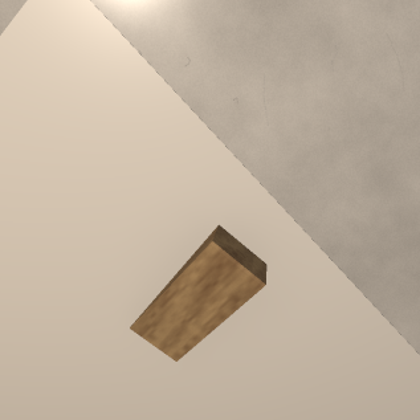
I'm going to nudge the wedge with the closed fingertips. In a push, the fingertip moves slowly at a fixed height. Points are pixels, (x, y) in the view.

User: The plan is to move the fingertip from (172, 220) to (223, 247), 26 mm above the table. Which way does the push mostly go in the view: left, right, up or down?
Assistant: right

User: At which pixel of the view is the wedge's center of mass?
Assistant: (207, 289)

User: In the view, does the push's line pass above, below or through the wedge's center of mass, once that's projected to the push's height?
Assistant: Above it

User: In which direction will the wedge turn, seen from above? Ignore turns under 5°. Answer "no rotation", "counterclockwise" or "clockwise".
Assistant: clockwise
